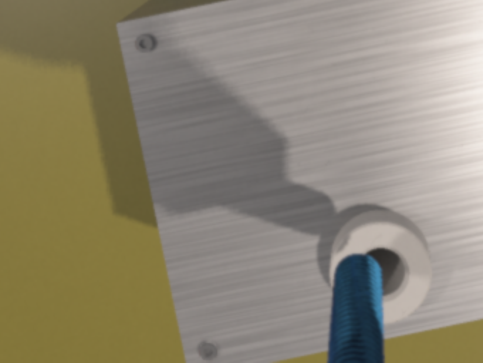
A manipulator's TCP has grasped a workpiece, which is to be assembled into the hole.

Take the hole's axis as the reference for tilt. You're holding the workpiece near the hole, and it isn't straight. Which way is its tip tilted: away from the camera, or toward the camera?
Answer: toward

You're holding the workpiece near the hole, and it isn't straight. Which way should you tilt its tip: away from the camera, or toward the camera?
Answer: away

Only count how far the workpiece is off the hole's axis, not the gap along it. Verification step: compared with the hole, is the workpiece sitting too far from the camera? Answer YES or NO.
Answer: NO

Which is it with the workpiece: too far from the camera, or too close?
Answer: Too close to the camera, 6 mm.

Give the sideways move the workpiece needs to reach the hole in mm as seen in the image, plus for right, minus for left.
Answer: +5 mm

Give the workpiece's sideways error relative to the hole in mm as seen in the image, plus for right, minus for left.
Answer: -5 mm
